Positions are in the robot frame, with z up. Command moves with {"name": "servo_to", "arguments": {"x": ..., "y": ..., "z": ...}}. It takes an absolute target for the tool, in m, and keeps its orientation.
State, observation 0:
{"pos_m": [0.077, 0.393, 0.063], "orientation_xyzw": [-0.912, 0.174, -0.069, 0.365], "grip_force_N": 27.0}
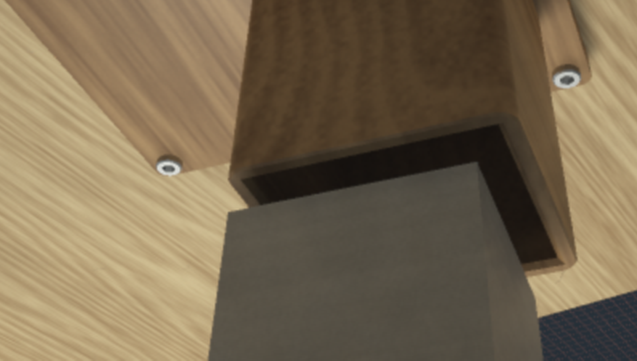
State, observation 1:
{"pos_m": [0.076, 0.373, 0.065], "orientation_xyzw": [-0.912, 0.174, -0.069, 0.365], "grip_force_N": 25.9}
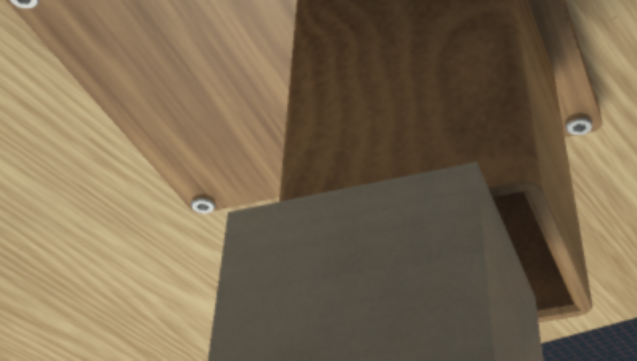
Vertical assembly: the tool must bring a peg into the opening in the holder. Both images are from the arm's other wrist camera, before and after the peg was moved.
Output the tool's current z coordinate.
0.065
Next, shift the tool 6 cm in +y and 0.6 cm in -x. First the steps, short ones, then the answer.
Now at [0.076, 0.373, 0.065]
Move by [-0.006, 0.060, 0.000]
x: 0.076 - 0.006 = 0.070
y: 0.373 + 0.060 = 0.433
z: 0.065 + 0.000 = 0.065
Answer: {"name": "servo_to", "arguments": {"x": 0.070, "y": 0.433, "z": 0.065}}
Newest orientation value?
[-0.912, 0.174, -0.069, 0.365]
